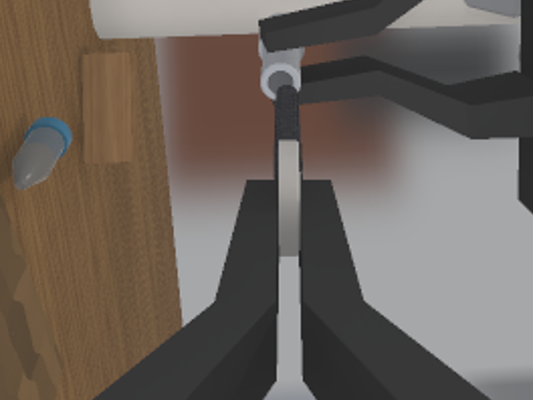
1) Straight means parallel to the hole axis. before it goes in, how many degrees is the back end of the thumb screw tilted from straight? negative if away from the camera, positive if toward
-1.6°

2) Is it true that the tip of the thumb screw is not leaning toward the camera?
No

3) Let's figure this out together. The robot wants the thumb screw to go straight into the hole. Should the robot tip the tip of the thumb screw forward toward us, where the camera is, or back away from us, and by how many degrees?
Back away from us, 1.6 degrees.

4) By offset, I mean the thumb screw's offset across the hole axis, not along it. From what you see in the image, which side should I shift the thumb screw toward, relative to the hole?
The left

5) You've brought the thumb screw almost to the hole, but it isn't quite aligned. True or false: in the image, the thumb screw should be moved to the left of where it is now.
True

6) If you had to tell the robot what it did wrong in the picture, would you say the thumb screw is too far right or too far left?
I'd say it's too far right.
